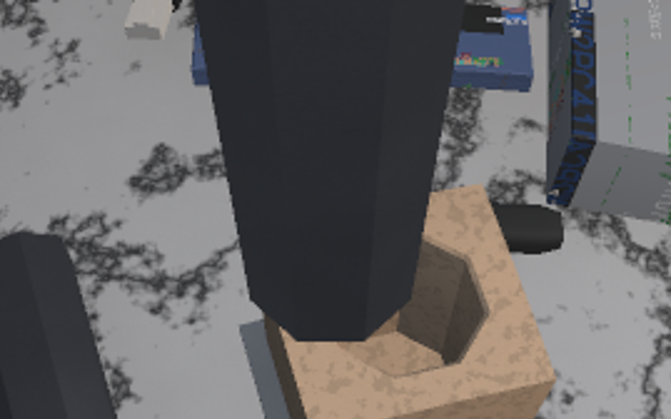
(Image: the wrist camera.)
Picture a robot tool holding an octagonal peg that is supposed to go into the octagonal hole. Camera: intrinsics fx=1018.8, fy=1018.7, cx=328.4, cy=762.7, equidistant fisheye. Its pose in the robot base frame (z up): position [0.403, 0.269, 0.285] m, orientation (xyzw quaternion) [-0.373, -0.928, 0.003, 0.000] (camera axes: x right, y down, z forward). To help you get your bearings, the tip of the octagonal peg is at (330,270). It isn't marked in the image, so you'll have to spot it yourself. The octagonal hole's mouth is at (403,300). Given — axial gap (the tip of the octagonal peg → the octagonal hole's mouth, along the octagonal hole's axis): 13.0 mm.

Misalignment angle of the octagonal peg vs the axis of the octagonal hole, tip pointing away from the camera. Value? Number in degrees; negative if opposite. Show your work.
Tip at (330,270)
50 mm back along its center line: (330,136)
If it were straight, that would be at (330,128)
The difference has a component of 8.0 px toward the camera
At about 4.89 px/mm, that's 8.0 / 4.89 = 1.6 mm
Its back end leans asin(1.6 / 50) = 2° that way, so its tip points away from the camera
Answer: 2

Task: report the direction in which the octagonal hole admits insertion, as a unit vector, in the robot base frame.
[0.00, 0.00, -1.00]

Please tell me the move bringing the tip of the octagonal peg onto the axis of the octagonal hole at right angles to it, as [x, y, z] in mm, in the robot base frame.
[-10.9, 11.1, 0.0]

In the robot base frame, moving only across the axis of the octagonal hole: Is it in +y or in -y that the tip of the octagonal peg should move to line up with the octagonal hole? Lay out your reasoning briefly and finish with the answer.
Move right ≈ 15.6 mm, along [-0.67, 0.75, 0.00]
Move away from the camera ≈ 0.8 mm, along [-0.75, -0.67, 0.00]
y: 15.6 × 0.75 + 0.8 × -0.67 = 11.2 mm
Answer: +y

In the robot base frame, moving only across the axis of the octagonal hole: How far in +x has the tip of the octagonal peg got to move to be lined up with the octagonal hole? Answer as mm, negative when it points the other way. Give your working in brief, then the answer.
Move right ≈ 15.6 mm, along [-0.67, 0.75, 0.00]
Move away from the camera ≈ 0.8 mm, along [-0.75, -0.67, 0.00]
x: 15.6 × -0.67 + 0.8 × -0.75 = -11.1 mm
Answer: -11.1

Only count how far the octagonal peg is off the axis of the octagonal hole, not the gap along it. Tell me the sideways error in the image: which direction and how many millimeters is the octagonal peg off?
Left, 15.6 mm
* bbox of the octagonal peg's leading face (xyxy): [250, 203, 410, 341]
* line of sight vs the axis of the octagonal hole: 27°
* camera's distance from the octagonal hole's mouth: 22.4 cm
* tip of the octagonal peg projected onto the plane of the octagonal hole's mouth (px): (330,297)
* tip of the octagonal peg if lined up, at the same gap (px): (408,272)
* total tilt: 2°
